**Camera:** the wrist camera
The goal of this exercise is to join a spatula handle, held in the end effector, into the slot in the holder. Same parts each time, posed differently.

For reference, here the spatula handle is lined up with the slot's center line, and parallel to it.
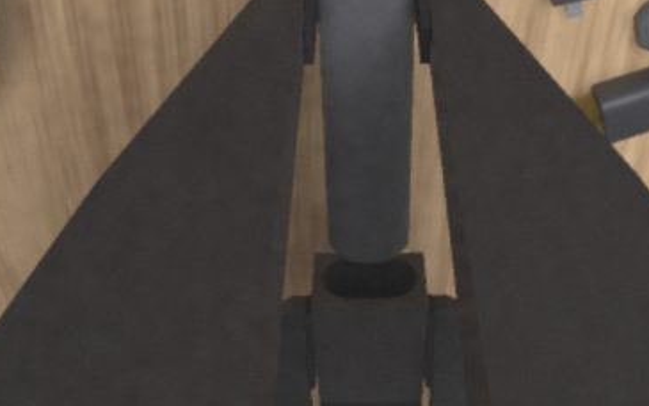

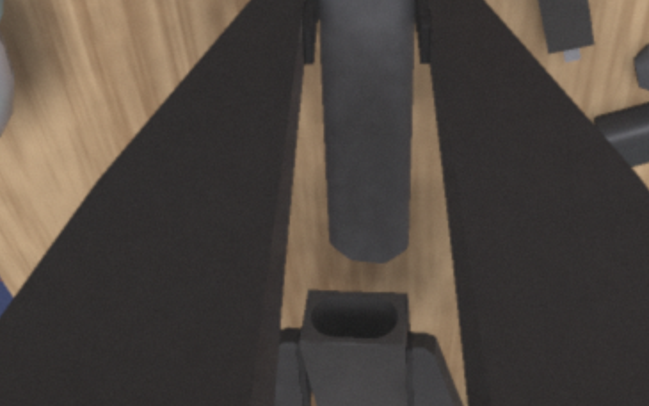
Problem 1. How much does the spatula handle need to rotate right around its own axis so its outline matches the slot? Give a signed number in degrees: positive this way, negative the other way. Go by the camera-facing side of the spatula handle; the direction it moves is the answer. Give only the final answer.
+3
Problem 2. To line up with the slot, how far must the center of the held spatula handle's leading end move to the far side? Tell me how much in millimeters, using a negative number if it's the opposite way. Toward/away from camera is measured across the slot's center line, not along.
+3.1
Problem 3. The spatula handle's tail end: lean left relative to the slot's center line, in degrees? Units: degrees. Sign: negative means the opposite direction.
-4
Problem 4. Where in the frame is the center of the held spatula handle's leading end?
[368, 254]
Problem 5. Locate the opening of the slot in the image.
[354, 316]
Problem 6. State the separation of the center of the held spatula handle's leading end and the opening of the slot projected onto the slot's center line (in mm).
27.2 mm

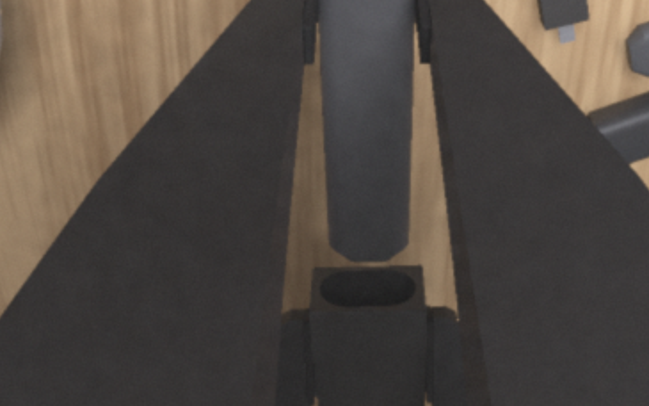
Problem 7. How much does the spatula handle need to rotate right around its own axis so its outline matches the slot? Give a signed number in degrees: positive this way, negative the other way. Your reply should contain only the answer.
0
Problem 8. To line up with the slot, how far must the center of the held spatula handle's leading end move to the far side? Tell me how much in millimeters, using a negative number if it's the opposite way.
-0.2
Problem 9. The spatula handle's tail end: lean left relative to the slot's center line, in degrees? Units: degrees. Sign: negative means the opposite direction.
-1
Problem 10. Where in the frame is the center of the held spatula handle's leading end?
[368, 254]
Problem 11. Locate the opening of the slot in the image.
[367, 288]
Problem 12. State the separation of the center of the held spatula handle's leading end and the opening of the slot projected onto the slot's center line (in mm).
9.0 mm

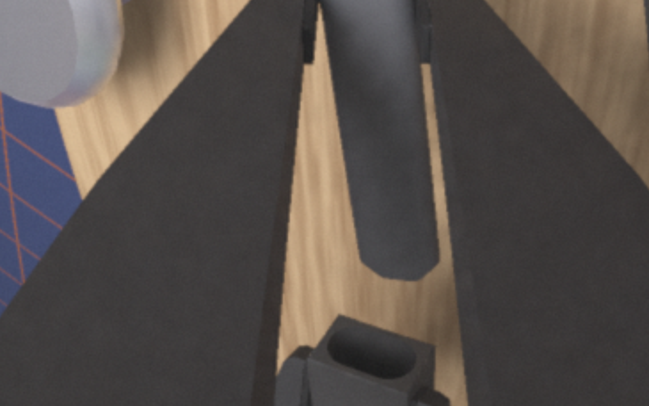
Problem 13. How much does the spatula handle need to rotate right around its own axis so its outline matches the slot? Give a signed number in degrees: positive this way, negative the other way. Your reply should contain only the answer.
-9
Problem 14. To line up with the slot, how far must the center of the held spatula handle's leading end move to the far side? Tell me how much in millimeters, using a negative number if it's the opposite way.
+0.2
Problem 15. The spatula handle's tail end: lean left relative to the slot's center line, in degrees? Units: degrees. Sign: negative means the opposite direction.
+5
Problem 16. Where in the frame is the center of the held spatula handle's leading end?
[401, 272]
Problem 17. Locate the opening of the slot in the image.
[371, 352]
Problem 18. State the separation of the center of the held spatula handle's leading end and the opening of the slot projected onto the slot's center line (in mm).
25.3 mm

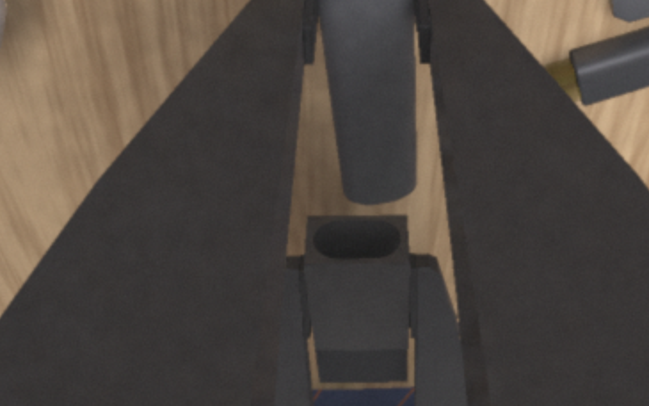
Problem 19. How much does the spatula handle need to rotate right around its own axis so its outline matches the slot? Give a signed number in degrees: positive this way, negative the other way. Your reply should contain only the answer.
-9
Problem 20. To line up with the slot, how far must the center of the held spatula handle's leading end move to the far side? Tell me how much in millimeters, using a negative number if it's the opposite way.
-1.2
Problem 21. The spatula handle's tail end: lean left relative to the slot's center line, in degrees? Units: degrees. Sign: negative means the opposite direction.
+2
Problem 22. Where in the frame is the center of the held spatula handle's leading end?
[380, 195]
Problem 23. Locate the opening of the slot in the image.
[357, 239]
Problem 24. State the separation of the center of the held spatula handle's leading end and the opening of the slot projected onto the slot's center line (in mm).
13.3 mm

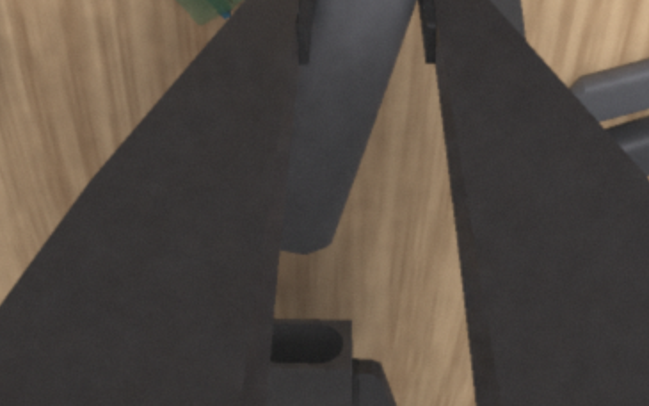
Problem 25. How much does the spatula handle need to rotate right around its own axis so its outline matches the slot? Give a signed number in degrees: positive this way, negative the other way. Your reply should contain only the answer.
0
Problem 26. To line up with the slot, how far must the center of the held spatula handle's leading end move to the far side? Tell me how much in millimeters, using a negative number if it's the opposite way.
-1.8
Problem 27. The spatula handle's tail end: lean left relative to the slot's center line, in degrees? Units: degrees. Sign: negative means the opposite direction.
-15
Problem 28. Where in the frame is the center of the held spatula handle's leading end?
[289, 244]
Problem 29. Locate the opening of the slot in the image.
[298, 343]
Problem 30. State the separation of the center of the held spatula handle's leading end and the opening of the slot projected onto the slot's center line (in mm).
31.1 mm

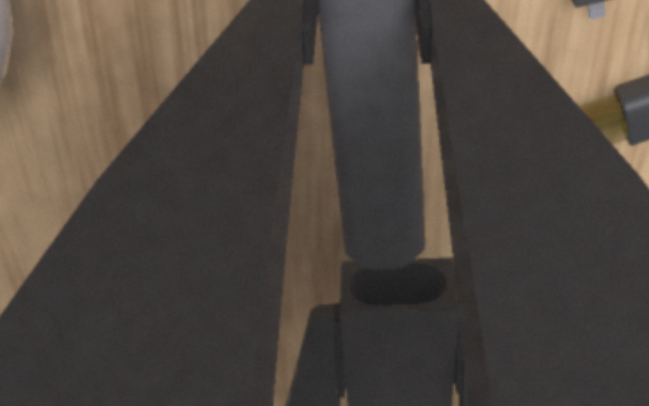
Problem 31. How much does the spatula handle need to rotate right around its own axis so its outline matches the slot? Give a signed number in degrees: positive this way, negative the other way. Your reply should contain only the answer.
0
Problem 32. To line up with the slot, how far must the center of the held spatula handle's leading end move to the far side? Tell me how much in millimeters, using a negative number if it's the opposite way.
+0.2
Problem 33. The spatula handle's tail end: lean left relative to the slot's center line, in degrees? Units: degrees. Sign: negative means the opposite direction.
+2
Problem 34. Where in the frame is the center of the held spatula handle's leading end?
[386, 260]
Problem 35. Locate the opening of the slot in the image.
[398, 284]
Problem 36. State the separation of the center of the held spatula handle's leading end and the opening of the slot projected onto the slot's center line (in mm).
7.2 mm

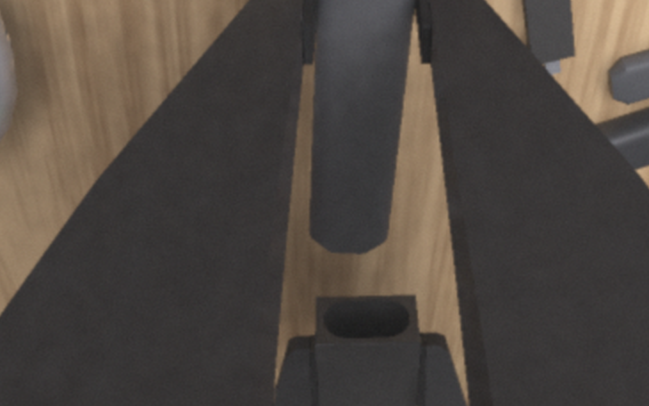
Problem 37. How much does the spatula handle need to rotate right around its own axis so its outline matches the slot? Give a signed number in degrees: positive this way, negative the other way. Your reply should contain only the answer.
+1
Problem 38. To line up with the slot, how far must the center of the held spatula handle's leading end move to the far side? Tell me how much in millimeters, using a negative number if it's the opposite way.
+3.7
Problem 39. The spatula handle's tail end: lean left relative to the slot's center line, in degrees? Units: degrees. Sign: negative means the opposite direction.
-4
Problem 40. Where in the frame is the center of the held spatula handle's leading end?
[347, 245]
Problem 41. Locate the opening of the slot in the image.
[366, 318]
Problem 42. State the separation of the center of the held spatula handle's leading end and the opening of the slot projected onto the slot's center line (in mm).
28.3 mm
